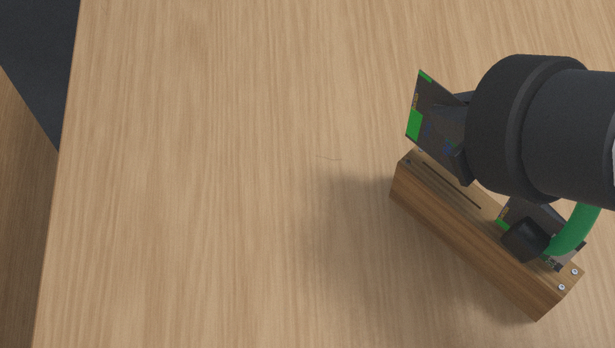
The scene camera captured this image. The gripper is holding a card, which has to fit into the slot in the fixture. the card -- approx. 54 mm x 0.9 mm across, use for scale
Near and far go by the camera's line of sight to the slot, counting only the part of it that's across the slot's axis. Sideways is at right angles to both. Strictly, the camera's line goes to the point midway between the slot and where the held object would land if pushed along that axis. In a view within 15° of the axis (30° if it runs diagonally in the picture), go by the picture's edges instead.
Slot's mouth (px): (451, 184)
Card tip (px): (432, 157)
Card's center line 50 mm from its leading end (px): (443, 123)
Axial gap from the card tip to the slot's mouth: 6 mm
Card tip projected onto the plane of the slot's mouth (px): (431, 161)
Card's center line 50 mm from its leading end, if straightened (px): (445, 121)
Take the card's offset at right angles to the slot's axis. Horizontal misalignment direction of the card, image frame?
left
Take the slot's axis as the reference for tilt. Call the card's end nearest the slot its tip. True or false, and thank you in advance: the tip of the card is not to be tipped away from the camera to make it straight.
True
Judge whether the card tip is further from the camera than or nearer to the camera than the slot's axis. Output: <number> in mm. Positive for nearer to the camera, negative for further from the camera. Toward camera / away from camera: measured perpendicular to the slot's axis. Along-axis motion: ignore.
-12
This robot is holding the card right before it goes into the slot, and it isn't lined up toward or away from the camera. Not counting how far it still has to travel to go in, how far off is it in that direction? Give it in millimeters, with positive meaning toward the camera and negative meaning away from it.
-12 mm
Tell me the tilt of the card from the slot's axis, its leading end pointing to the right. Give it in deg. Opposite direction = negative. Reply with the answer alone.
1
